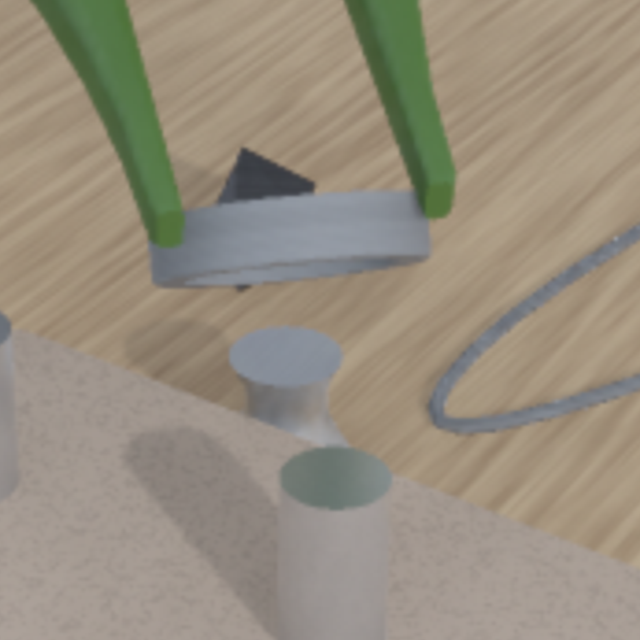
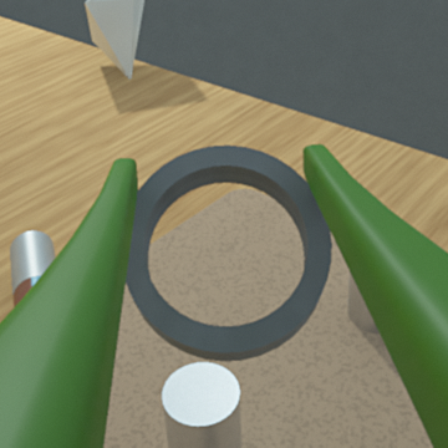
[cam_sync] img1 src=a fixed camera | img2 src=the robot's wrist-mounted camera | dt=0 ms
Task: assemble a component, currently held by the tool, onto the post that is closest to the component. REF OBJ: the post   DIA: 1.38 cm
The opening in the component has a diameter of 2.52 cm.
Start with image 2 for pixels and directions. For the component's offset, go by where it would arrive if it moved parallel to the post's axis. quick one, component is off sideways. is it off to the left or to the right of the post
to the right

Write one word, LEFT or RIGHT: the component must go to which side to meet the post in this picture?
LEFT

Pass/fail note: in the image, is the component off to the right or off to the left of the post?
Off to the right

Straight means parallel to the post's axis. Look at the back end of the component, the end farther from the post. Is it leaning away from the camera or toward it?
Toward it

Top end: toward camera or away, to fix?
away

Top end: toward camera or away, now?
toward
